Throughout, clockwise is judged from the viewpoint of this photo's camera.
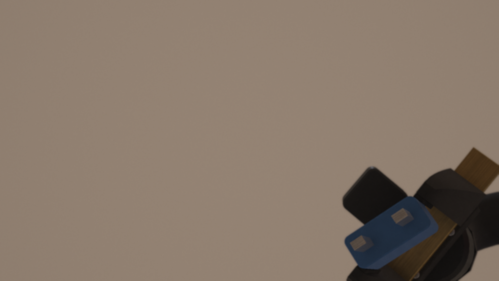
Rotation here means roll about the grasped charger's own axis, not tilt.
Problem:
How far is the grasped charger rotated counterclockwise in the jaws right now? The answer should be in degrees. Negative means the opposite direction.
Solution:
-17.6
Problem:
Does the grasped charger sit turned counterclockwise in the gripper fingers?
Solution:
no
